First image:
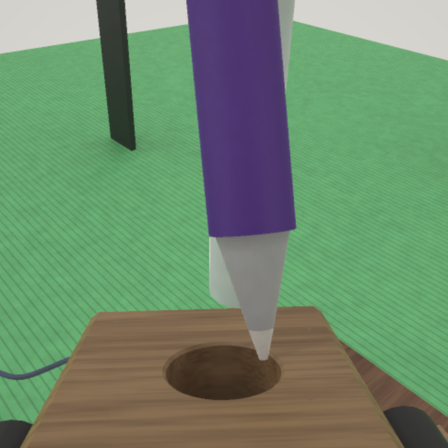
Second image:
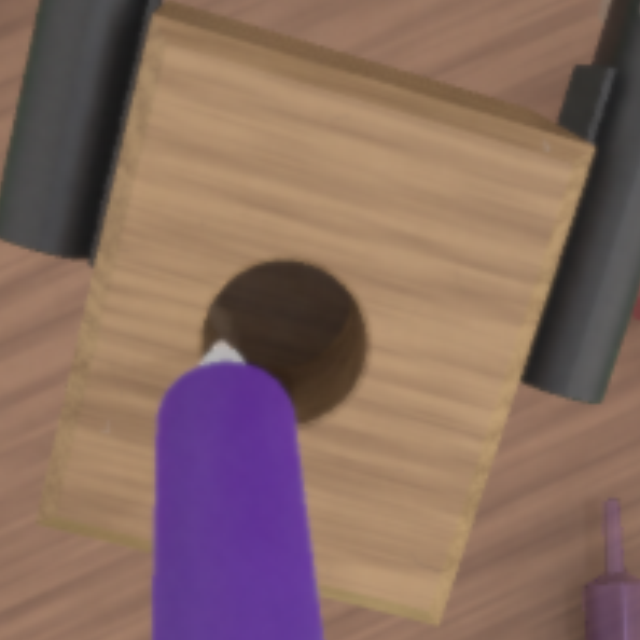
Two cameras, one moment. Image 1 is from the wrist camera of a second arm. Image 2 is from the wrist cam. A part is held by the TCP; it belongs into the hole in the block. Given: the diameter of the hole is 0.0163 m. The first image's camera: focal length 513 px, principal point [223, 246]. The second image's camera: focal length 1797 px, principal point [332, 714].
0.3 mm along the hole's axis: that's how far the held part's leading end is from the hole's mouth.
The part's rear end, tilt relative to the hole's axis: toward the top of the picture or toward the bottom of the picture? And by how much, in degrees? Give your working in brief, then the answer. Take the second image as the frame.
Leading end at [221, 347]
50 mm back along its center line: [235, 602]
If it were straight, that would be at [216, 491]
The difference has a component of 115.1 px toward the bottom of the picture
At about 12.95 px/mm, that's 115.1 / 12.95 = 8.9 mm
Its rear end leans asin(8.9 / 50) = 10° that way, so its leading end points toward the top of the picture
Final answer: down, 10 degrees
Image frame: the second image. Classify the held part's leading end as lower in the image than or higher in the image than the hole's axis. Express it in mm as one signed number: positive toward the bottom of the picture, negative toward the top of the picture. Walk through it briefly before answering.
Leading end at [221, 347], hole at [284, 345]
Gap along the axis ≈ 0.3 mm
Pushed straight in, it lands at [221, 346]
Its miss has a component of 0.5 px toward the bottom of the picture
Scale that way ≈ 10.17 px/mm
Offset = 0.5 / 10.17 = 0.0 mm
Final answer: 0.0
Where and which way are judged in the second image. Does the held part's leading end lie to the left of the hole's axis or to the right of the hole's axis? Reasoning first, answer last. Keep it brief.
Leading end at [221, 347], hole at [284, 345]
Gap along the axis ≈ 0.3 mm
Pushed straight in, it lands at [221, 346]
Its miss has a component of 62.7 px to the left
Scale that way ≈ 10.19 px/mm
Offset = 62.7 / 10.19 = 6.2 mm
Final answer: left
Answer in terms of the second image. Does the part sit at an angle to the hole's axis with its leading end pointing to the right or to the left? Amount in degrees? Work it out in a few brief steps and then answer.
Leading end at [221, 347]
50 mm back along its center line: [235, 602]
If it were straight, that would be at [216, 491]
The difference has a component of 16.4 px to the right
At about 13.58 px/mm, that's 16.4 / 13.58 = 1.2 mm
Its rear end leans asin(1.2 / 50) = 1° that way, so its leading end points to the left
Final answer: left, 1 degree
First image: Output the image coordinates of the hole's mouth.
[223, 367]
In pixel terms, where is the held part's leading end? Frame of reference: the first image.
[263, 358]
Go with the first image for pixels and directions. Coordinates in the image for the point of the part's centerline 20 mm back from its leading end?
[251, 222]
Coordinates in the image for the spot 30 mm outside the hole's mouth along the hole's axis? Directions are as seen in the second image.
[293, 420]
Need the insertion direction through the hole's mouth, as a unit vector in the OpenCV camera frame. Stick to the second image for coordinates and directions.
[-0.05, -0.40, 0.92]
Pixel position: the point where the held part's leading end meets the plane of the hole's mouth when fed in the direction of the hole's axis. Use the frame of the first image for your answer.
[263, 360]
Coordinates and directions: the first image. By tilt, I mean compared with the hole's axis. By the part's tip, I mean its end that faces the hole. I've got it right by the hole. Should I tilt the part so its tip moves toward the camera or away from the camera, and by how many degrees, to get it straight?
Tip away from the camera, 9°
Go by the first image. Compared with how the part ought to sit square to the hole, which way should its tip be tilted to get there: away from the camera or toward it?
Away from the camera
